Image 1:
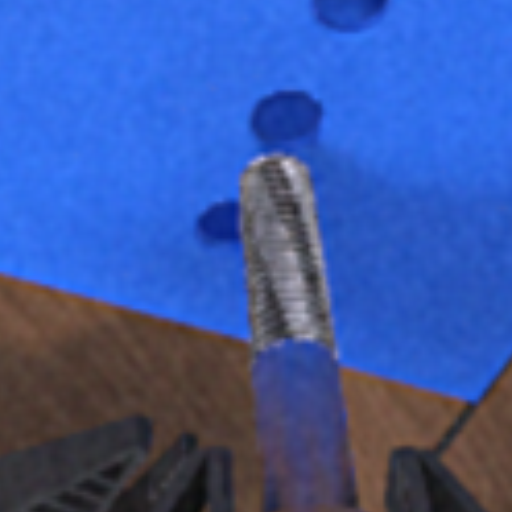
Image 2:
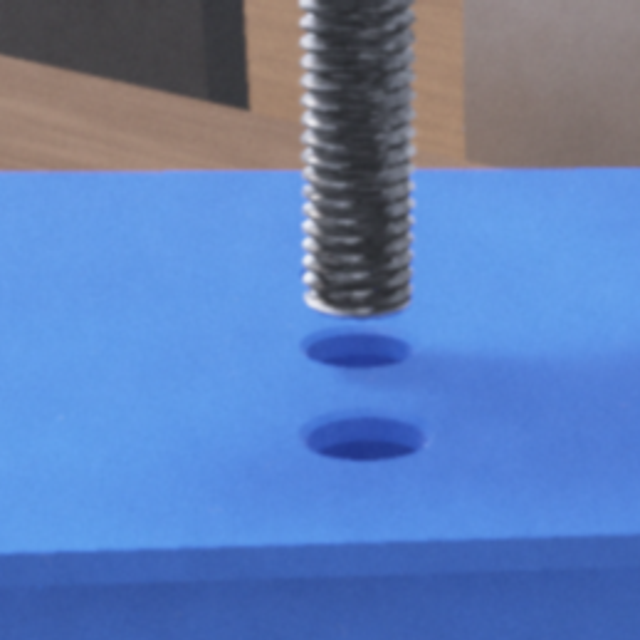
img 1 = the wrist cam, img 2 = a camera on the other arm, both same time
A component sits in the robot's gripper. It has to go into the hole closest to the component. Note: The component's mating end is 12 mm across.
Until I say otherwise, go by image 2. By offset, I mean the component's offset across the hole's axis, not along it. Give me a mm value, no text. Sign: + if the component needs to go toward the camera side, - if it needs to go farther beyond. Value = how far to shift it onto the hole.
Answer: -6

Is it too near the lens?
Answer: Yes
